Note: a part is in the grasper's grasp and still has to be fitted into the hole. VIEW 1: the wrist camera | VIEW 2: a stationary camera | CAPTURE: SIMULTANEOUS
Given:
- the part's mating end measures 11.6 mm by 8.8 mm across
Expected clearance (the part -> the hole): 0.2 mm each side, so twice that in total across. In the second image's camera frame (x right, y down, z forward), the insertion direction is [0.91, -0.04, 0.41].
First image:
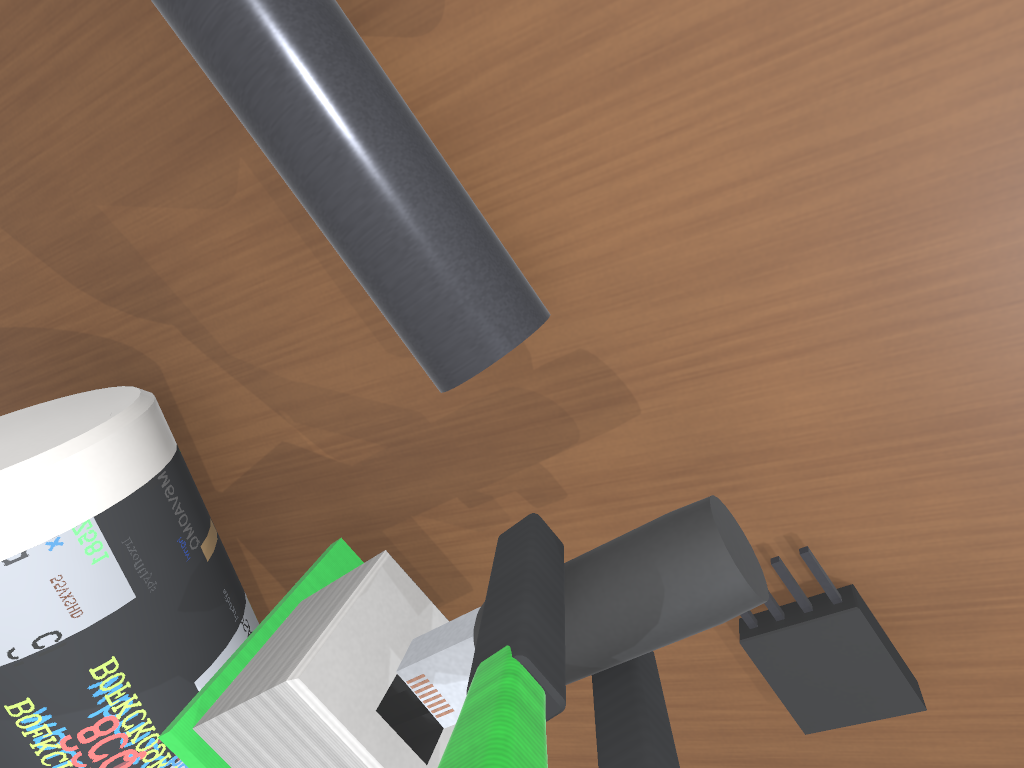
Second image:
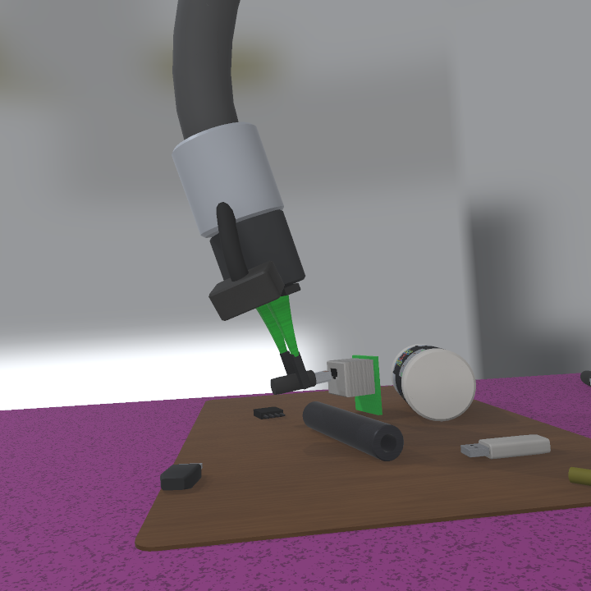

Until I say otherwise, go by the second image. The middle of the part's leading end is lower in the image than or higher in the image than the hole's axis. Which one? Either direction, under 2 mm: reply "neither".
neither
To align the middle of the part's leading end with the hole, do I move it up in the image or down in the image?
Up
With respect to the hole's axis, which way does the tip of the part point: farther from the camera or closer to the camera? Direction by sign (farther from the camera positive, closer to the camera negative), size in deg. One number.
-4
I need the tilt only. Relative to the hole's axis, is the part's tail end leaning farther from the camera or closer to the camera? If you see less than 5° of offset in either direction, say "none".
none
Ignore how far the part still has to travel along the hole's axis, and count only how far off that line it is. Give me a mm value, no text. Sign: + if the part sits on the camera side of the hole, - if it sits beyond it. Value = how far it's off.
4.0
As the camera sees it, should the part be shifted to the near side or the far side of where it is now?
the far side
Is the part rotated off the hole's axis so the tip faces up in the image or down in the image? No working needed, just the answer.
Up
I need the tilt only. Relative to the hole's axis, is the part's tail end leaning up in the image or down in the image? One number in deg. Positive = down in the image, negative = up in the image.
6
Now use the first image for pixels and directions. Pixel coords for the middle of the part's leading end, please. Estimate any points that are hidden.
(426, 683)
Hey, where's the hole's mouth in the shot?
(411, 718)
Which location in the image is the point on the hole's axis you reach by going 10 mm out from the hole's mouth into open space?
(454, 701)
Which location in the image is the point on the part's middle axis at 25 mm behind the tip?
(560, 624)
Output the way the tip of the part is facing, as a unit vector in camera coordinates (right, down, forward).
[-0.78, 0.50, 0.37]
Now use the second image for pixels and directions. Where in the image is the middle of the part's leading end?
(328, 374)
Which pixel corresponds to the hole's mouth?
(333, 372)
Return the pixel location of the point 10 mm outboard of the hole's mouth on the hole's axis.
(323, 373)
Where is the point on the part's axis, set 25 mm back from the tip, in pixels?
(302, 380)
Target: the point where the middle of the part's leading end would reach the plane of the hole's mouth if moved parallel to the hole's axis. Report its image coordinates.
(336, 373)
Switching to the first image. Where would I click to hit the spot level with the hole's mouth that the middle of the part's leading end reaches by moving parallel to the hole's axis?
(396, 696)
